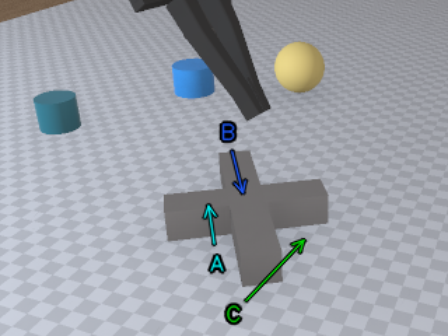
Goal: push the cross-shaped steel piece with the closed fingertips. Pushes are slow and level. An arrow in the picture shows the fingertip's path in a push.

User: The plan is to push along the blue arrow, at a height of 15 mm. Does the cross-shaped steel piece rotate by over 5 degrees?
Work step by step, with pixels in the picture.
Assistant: The push goes from (232, 151) to (242, 192).
In the picture, it goes mostly down.
The center of mass is at (246, 209).
The push's line passes through the center of mass.
Pushing down, through the center of mass, slides it with almost no turn.
Answer: No
